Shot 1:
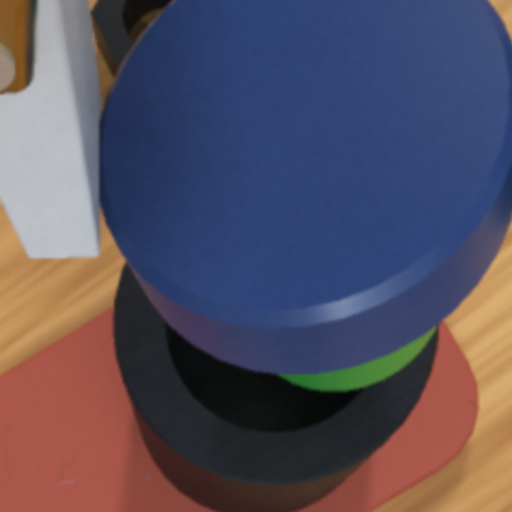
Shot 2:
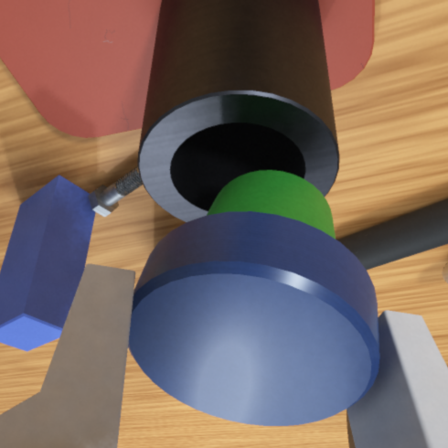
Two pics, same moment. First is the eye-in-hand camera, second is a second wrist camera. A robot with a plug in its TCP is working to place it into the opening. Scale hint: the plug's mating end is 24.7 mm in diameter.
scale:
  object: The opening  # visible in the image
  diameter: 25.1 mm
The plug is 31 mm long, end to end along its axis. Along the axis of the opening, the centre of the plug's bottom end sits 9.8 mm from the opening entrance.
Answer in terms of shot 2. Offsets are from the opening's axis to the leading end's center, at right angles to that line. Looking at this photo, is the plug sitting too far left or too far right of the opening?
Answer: It's sitting too far right.
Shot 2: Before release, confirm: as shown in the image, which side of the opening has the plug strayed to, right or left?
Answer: Right
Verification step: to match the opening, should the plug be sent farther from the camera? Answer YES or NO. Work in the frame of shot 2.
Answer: NO
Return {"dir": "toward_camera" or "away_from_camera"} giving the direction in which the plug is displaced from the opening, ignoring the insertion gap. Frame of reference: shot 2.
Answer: {"dir": "away_from_camera"}
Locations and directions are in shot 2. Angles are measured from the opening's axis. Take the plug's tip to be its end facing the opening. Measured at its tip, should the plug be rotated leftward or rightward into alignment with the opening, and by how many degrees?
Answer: Leftward, 9°
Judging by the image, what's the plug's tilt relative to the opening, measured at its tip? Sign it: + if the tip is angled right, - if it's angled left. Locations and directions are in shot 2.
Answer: 9°
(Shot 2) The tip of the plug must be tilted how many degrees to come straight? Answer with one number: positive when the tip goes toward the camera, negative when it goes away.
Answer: +15°
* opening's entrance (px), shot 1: (275, 321)
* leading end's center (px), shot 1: (341, 294)
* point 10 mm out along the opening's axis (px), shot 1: (281, 297)
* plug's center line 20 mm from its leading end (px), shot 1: (314, 191)
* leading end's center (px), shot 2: (270, 222)
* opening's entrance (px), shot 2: (237, 174)
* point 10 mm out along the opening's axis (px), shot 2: (236, 217)
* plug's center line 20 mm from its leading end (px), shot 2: (255, 303)
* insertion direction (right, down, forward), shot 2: [0.04, -0.86, 0.51]
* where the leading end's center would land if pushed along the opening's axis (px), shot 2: (269, 180)
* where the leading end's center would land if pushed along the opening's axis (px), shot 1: (331, 318)
